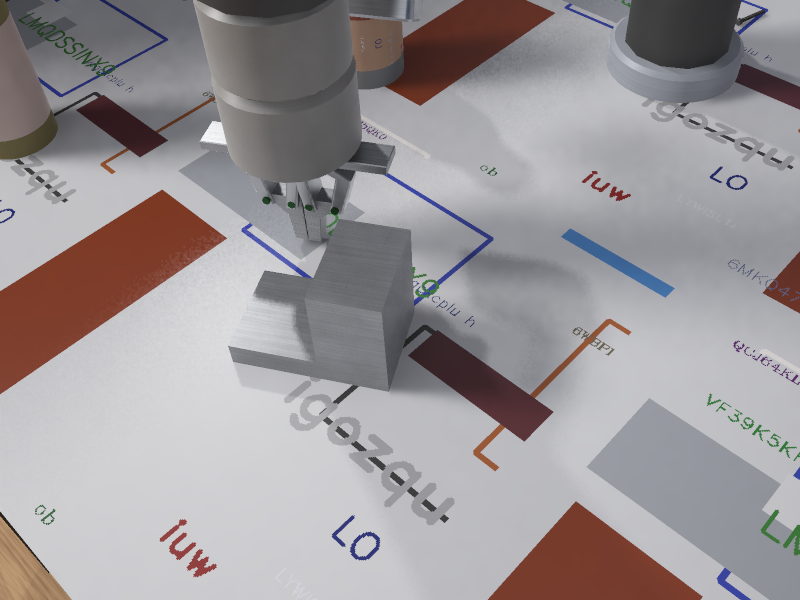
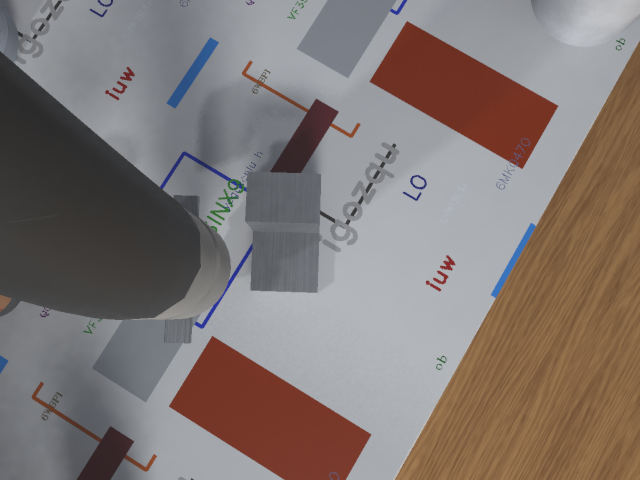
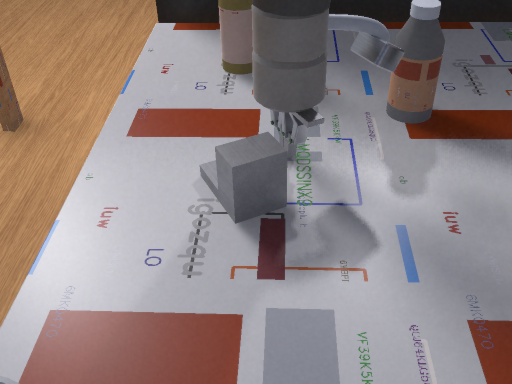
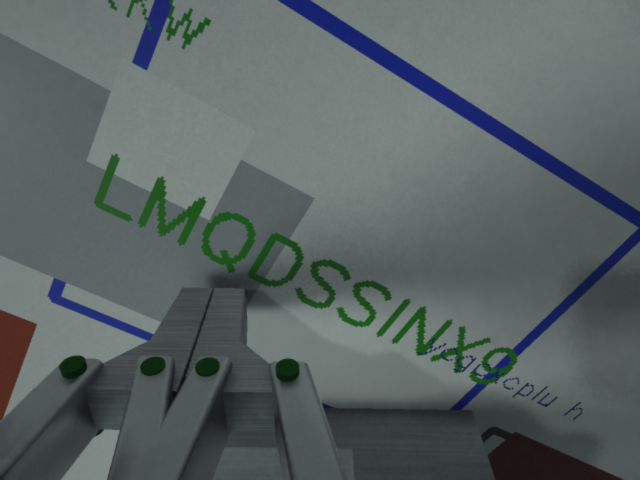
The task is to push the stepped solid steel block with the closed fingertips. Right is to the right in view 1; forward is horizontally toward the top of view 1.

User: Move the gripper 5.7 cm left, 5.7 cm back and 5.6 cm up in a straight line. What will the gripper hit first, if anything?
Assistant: Nothing
